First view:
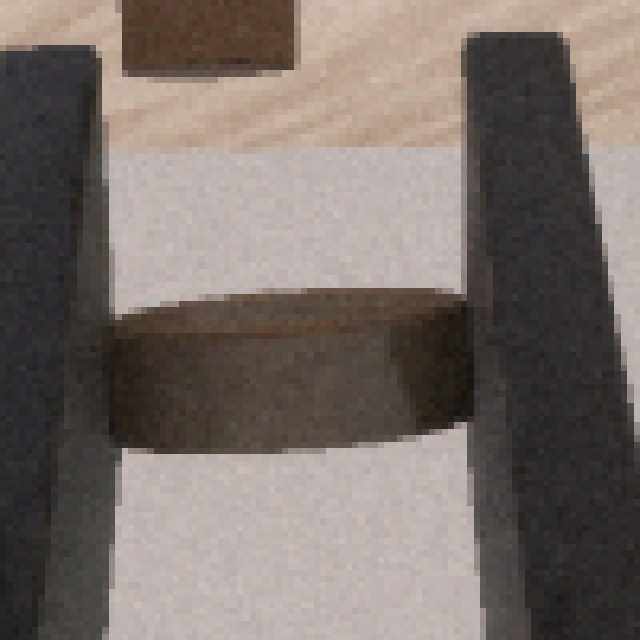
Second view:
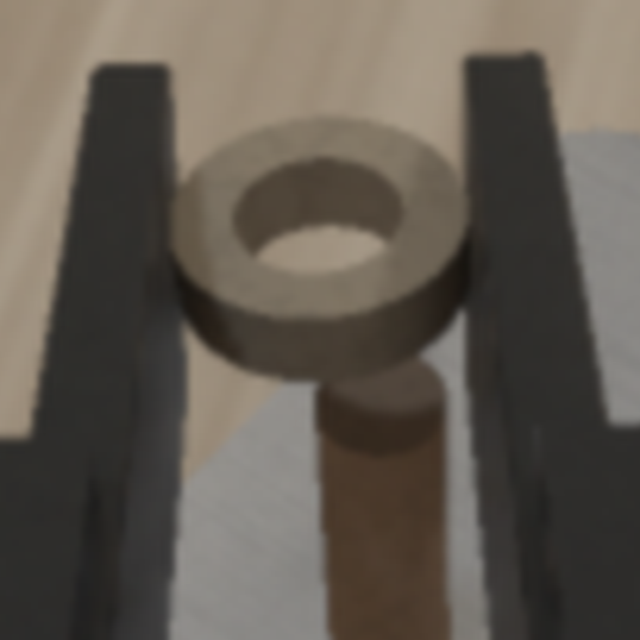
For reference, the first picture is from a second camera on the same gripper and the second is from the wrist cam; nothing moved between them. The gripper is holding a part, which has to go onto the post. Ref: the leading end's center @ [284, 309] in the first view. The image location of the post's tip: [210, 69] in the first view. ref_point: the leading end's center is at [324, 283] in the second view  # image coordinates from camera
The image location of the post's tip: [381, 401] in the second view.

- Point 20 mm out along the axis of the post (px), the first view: [227, 546]
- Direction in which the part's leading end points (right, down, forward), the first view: [-0.08, -0.99, -0.11]
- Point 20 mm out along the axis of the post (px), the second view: [372, 168]
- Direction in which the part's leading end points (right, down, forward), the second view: [0.10, 0.73, 0.68]
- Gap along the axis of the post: 10 mm
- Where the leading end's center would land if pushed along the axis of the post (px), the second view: [330, 396]
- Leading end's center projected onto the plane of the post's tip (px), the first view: [275, 67]
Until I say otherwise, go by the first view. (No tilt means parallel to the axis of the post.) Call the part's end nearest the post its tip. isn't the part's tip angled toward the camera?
yes
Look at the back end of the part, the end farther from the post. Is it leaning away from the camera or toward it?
Away
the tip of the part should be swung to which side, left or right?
right
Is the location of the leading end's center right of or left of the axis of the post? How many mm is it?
Right, 3 mm
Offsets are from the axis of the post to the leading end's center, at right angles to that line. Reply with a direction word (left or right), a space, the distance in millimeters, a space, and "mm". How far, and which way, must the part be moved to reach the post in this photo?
left 3 mm
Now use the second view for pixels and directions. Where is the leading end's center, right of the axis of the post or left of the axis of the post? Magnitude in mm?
Left, 3 mm
